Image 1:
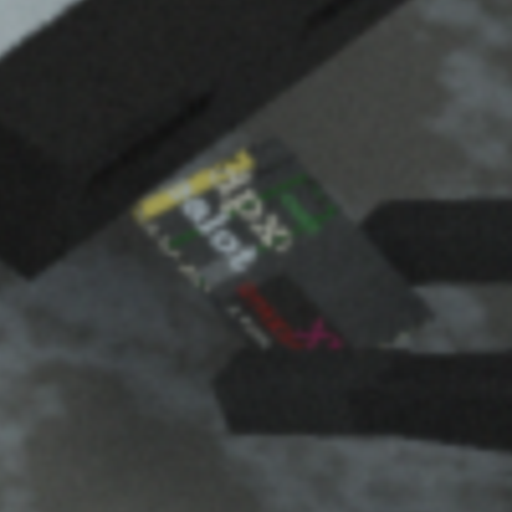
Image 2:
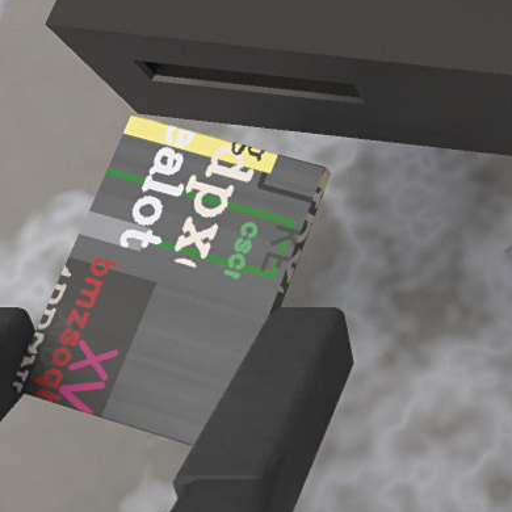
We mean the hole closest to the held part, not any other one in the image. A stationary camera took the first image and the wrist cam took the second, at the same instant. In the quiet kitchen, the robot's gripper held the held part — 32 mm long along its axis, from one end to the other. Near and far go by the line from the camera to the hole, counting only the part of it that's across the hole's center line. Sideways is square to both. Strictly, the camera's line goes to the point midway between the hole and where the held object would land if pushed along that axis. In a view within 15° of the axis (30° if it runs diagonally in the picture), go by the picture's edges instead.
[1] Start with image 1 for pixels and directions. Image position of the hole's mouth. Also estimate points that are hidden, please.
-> (151, 142)
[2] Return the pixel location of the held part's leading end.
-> (204, 173)
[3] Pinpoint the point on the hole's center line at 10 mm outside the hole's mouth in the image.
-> (213, 184)
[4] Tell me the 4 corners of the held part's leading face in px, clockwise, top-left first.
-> (137, 203), (275, 134), (269, 143), (131, 213)
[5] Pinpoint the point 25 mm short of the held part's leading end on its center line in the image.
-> (329, 315)
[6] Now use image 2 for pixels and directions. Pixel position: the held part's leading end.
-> (231, 142)
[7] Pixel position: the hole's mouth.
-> (250, 82)
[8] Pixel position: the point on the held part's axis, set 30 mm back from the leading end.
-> (125, 402)
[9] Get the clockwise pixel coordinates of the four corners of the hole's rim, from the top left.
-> (138, 62), (351, 86), (360, 101), (153, 78)
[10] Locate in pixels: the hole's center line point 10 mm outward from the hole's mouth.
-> (224, 157)
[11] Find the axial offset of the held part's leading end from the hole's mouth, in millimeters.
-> 8.2 mm
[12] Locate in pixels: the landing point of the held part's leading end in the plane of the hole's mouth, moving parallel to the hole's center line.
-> (252, 81)
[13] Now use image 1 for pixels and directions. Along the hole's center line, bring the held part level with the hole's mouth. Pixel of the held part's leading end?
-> (153, 139)
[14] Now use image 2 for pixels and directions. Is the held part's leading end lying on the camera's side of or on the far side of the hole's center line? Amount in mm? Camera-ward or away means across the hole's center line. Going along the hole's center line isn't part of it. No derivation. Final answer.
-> Camera's side, 0.4 mm
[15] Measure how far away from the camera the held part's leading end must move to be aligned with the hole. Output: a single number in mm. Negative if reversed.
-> 0.4
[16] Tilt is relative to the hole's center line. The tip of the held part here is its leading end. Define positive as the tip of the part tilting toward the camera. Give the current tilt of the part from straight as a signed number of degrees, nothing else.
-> 13
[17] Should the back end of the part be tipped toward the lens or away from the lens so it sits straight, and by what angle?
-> Toward the lens, 13°
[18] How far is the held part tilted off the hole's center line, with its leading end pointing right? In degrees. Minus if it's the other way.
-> 3
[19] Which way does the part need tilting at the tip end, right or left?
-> Left
